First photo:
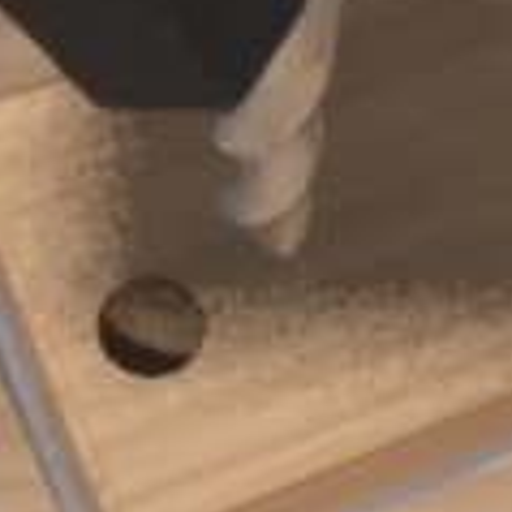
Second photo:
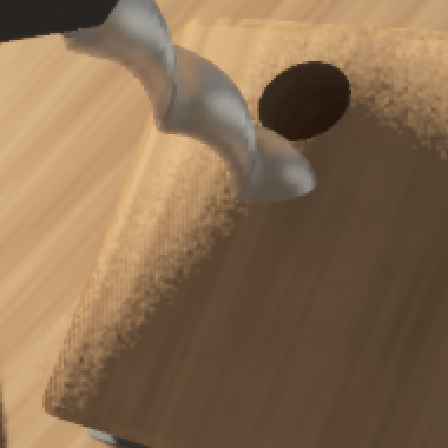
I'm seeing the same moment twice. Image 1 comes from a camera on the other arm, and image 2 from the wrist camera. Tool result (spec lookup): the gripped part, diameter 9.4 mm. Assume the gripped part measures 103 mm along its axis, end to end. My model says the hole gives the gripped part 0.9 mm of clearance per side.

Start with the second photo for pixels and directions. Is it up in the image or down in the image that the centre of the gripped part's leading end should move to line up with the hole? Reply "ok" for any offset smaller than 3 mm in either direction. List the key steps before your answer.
Leading end at (278, 187), hole at (303, 101)
Gap along the axis ≈ 8.0 mm
Pushed straight in, it lands at (295, 200)
Its miss has a component of 96.0 px down in the image
Scale that way ≈ 6.86 px/mm
Offset = 96.0 / 6.86 = 14.0 mm
So: up

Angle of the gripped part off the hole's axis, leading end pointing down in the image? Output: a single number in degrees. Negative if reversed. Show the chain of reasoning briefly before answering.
Leading end at (278, 187)
30 mm back along its center line: (186, 97)
If it were straight, that would be at (201, 130)
The difference has a component of 37.5 px up in the image
At about 7.92 px/mm, that's 37.5 / 7.92 = 4.7 mm
Its rear end leans asin(4.7 / 30) = 9° that way, so its leading end points down in the image
So: 9

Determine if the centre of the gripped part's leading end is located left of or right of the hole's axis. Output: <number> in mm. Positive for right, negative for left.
-2.0

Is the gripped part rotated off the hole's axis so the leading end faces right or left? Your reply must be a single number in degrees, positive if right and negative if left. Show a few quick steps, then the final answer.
Leading end at (278, 187)
30 mm back along its center line: (186, 97)
If it were straight, that would be at (201, 130)
The difference has a component of 14.2 px left
At about 9.43 px/mm, that's 14.2 / 9.43 = 1.5 mm
Its rear end leans asin(1.5 / 30) = 3° that way, so its leading end points right
So: 3
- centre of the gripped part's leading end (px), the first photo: (263, 220)
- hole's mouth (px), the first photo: (151, 326)
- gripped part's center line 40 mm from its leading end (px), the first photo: (269, 97)
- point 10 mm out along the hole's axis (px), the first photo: (154, 292)
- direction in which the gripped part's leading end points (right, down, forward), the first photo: [-0.13, 0.27, 0.95]
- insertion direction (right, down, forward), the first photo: [-0.19, 0.41, 0.89]
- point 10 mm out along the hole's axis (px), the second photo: (281, 81)
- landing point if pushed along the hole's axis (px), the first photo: (257, 249)

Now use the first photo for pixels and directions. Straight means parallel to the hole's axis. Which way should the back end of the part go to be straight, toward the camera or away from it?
Away from the camera, by 9°.

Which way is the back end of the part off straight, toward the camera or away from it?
Toward the camera, by 9°.
